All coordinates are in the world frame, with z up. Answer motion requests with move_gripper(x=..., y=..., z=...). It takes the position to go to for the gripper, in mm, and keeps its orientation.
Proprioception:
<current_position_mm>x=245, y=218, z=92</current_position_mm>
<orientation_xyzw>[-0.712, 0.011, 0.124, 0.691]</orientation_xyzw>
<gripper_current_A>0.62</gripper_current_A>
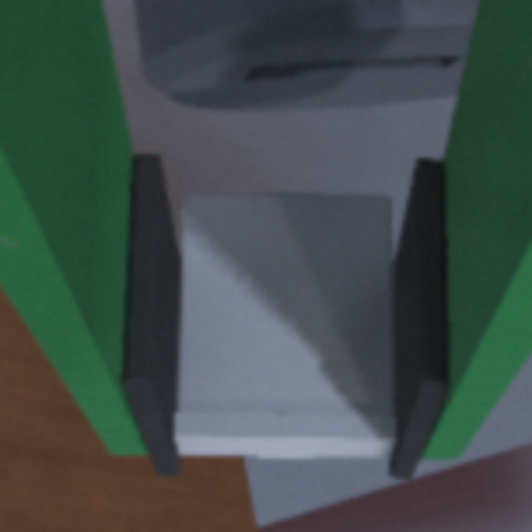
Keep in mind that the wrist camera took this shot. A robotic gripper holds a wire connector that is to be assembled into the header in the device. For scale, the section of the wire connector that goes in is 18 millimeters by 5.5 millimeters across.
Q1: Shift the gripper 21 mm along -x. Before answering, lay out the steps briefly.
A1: Now at x=245, y=218, z=92
Move by x=-21, y=0, z=0
x: 245 - 21 = 224
y: 218 + 0 = 218
z: 92 + 0 = 92
Final answer: move_gripper(x=224, y=218, z=92)
